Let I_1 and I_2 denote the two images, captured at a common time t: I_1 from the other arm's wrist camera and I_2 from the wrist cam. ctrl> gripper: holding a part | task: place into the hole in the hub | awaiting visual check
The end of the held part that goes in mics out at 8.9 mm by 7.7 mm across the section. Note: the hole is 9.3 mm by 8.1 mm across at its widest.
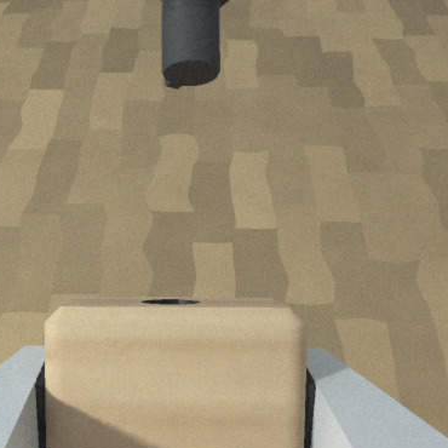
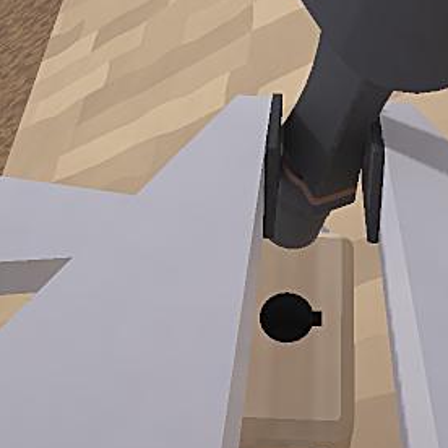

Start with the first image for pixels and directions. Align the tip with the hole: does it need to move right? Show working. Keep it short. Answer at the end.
Tip at (190, 73), hole at (170, 301)
Gap along the axis ≈ 29.9 mm
Pushed straight in, it lands at (188, 301)
Its miss has a component of 17.7 px right
Scale that way ≈ 7.36 px/mm
Offset = 17.7 / 7.36 = 2.4 mm
=> no

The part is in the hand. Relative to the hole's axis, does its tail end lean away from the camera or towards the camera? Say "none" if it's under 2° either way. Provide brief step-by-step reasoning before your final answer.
If it were straight, the part would be seen about 104° from end-on
It's seen about 116° from end-on
Its tail end leans 116 - 104 = 12° away from the camera, so its tip points towards the camera
=> away

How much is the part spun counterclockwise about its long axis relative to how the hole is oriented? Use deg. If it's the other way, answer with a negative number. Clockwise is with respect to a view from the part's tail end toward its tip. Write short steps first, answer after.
Across its tip, its midline runs from (166, 66) to (214, 80)
Matched to the hole, that would run from (161, 73) to (219, 73)
So it's rolled about 30° counterclockwise
=> +30
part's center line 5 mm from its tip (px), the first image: (190, 37)
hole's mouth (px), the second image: (286, 317)
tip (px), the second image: (289, 222)
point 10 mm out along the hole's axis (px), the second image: (287, 284)
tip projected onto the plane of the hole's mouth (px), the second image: (286, 332)

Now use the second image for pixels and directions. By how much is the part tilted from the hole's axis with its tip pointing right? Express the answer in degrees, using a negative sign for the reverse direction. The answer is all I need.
-12

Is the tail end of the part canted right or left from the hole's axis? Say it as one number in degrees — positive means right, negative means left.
+12
